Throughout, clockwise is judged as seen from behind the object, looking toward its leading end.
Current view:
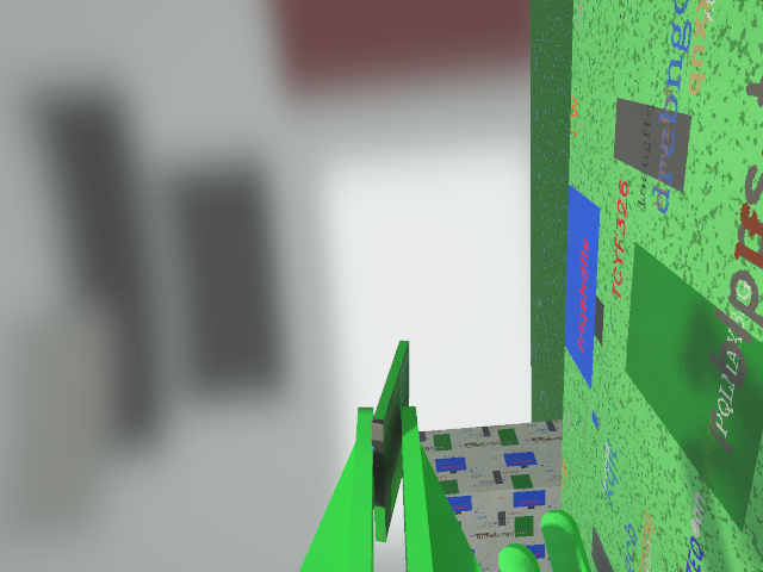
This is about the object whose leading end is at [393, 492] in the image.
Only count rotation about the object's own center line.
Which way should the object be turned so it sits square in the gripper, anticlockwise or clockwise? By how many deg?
Anticlockwise, 13°

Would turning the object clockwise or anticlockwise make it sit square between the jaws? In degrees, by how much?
Anticlockwise, 13°
